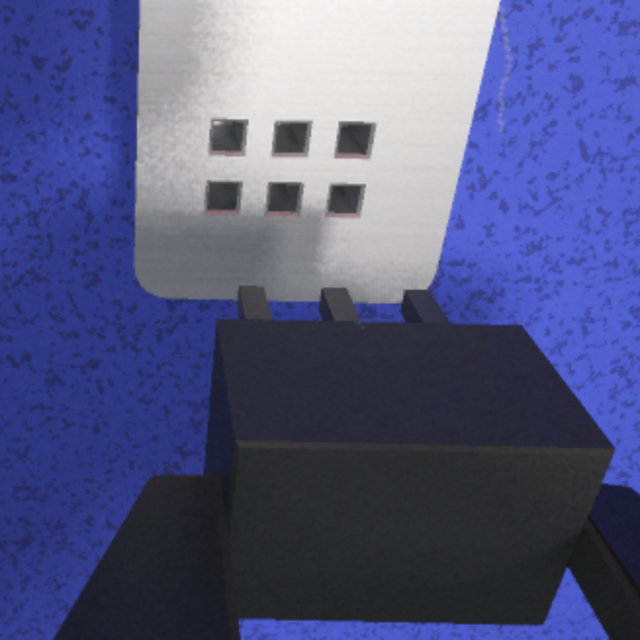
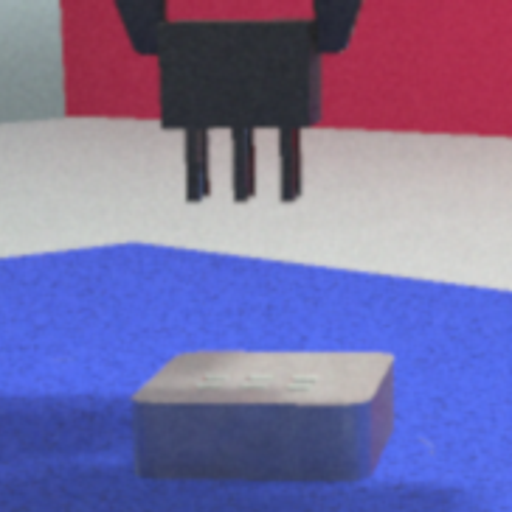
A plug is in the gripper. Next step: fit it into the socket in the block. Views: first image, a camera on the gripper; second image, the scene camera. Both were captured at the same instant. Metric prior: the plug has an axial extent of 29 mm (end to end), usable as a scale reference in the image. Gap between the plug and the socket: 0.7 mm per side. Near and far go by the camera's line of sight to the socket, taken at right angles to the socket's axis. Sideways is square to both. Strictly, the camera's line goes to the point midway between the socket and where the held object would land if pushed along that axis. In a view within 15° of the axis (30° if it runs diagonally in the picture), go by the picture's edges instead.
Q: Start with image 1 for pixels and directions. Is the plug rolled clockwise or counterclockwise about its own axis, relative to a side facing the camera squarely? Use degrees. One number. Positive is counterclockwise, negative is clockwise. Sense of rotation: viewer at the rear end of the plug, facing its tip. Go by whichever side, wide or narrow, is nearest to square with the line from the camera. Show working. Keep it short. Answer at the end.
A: Across its tip, its midline runs from (234,332) to (418,336)
Square to the camera, that would run from (239,365) to (418,302)
So it's rolled about 25° clockwise
Answer: -25
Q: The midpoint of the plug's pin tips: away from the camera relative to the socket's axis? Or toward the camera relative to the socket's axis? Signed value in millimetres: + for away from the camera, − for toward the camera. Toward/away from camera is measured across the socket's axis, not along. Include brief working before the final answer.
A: Image 1: tip at (326,334), socket at (287,169)
Image 2: tip at (244,198), socket at (255,382)
Let g be the gap along the axis, d the offset away from image 1's camera, and s the offset to the right in image 1
s ≈ -2.6 mm
In image 1 it looks 16.3 mm out along the axis: 0.36 g + 0.93 d + 0.03 s = 16.3
In image 2 it looks 31.2 mm out along the axis: 0.98 g - 0.17 d + 0.05 s = 31.2
Solving: g = 32.8 mm, d = 4.9 mm
Answer: 4.9
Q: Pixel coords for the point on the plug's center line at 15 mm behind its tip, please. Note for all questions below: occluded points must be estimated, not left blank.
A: (358,423)
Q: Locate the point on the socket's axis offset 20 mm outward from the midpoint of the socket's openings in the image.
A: (314,232)
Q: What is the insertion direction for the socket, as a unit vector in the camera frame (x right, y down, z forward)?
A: [0.01, -0.54, 0.84]
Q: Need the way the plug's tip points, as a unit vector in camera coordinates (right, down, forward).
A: [0.01, -0.54, 0.84]
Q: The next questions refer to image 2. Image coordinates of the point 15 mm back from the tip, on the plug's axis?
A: (242,108)
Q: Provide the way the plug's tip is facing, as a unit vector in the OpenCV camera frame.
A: [0.01, 0.95, 0.31]
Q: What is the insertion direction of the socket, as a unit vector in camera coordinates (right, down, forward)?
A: [0.01, 0.95, 0.31]
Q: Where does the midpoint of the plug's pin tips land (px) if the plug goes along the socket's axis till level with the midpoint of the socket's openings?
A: (249,388)
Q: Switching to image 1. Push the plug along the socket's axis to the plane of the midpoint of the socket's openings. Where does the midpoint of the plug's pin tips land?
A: (281,210)
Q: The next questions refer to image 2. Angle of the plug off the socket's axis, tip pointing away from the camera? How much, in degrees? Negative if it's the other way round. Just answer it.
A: 0
